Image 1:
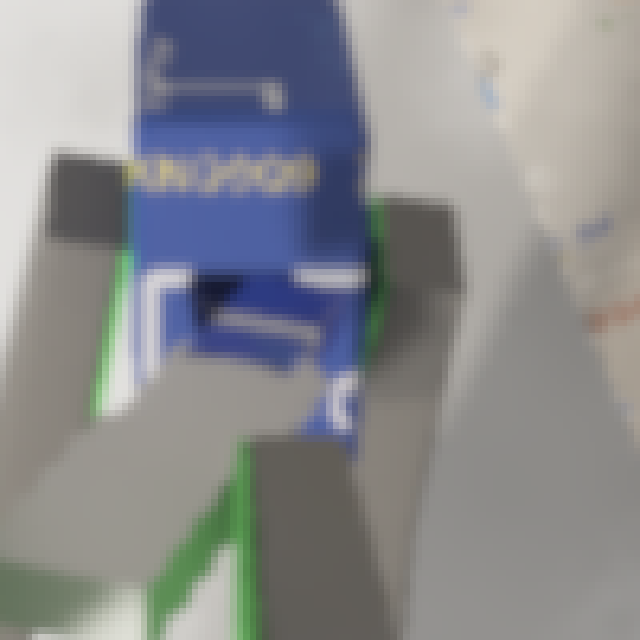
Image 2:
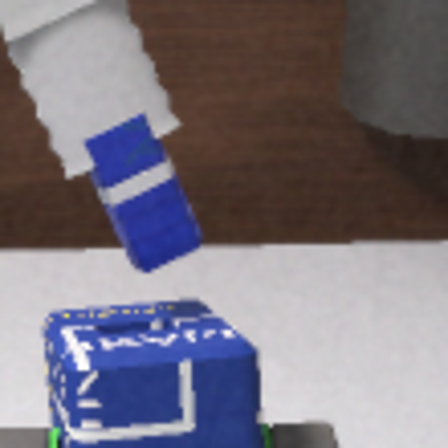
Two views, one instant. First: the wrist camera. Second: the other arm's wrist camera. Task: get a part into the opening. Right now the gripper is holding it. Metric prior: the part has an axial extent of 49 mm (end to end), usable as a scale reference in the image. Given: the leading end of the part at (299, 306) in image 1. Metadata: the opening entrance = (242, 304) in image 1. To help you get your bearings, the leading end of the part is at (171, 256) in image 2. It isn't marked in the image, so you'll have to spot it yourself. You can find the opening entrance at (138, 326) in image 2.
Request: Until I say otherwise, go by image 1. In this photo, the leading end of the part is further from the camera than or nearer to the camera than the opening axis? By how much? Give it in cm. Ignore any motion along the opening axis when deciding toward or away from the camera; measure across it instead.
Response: 0.21 cm nearer
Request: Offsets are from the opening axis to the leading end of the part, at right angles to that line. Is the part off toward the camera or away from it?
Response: toward
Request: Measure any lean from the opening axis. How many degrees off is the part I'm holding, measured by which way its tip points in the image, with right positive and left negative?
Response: 21°
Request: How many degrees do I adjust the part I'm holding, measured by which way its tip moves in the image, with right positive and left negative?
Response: -21°
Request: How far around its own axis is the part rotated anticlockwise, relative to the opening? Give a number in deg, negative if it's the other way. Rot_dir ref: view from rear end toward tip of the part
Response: -1
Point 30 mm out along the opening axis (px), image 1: (253, 456)
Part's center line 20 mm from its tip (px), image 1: (213, 414)
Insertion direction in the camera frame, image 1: [0.00, -0.43, 0.90]
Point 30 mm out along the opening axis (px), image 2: (118, 37)
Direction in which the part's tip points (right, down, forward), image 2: [0.40, 0.86, 0.32]
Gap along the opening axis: 0.69 cm
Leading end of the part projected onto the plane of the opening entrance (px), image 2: (175, 319)
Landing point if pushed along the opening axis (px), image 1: (296, 276)
